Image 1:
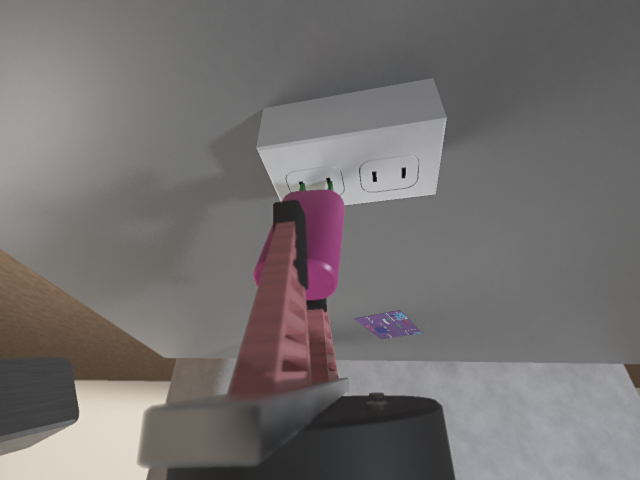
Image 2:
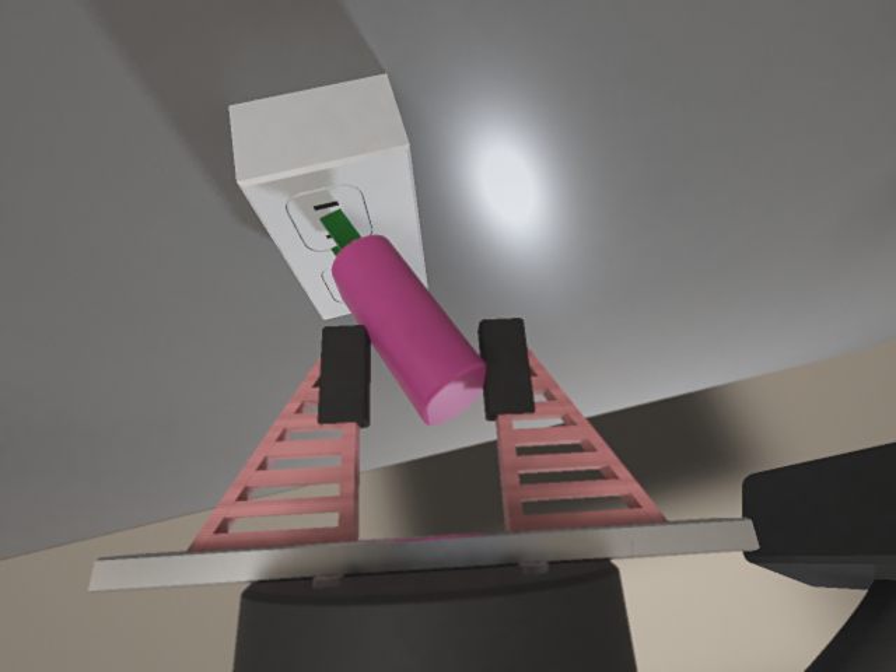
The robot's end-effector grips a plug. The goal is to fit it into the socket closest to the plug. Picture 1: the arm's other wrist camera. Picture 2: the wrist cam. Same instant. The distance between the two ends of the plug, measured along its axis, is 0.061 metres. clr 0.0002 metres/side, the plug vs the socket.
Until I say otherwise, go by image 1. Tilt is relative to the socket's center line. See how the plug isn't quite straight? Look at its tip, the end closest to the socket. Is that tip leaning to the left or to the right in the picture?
Right

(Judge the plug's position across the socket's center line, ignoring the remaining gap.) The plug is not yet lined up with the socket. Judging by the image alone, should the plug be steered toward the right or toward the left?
Toward the left

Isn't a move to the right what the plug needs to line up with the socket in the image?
No

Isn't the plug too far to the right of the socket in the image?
Yes

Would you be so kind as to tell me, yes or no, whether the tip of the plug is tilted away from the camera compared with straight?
Yes

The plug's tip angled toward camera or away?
away

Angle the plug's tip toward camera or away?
toward
